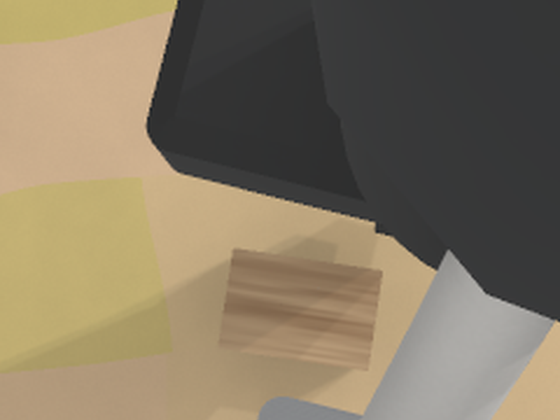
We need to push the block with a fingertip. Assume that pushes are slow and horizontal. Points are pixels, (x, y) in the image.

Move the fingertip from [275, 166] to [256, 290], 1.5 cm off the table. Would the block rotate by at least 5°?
Yes
